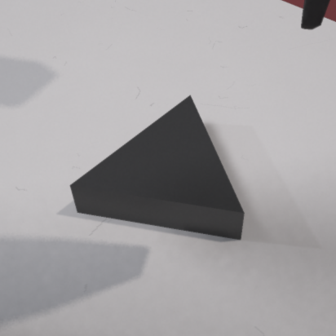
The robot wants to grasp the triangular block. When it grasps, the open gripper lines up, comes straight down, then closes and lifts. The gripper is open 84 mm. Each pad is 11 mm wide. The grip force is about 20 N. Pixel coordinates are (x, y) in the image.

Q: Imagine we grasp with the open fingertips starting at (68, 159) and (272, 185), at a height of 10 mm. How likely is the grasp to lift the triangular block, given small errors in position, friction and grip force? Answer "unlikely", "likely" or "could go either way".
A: could go either way
